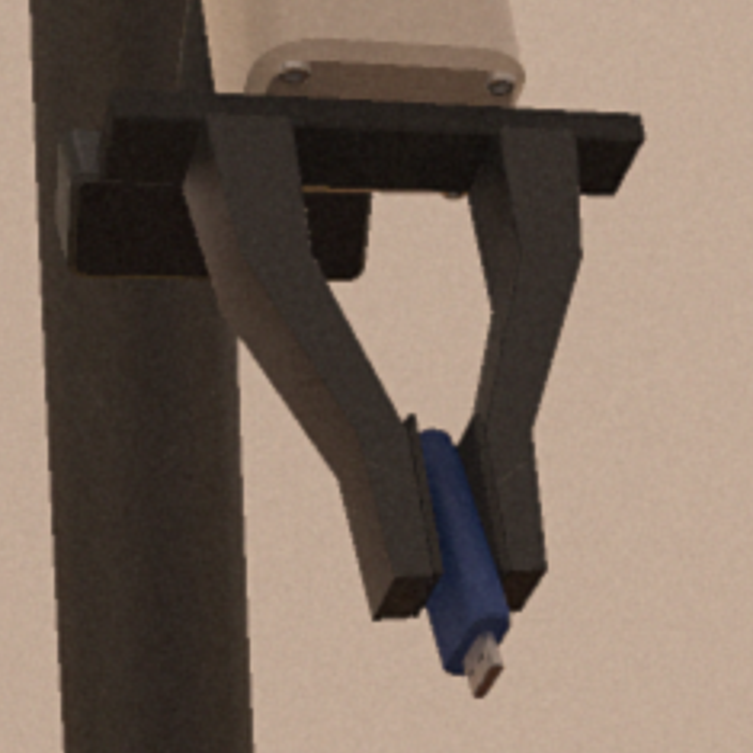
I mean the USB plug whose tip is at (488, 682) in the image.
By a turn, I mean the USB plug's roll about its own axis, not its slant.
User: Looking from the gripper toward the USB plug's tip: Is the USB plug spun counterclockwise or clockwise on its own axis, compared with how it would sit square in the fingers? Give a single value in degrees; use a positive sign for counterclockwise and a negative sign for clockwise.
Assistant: +13
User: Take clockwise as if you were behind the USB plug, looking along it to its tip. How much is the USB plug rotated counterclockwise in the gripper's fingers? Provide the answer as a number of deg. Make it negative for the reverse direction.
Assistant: +13
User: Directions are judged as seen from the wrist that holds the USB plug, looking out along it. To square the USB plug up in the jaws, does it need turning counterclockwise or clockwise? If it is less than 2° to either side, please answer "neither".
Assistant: clockwise
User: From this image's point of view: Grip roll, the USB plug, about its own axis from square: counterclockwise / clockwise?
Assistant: clockwise
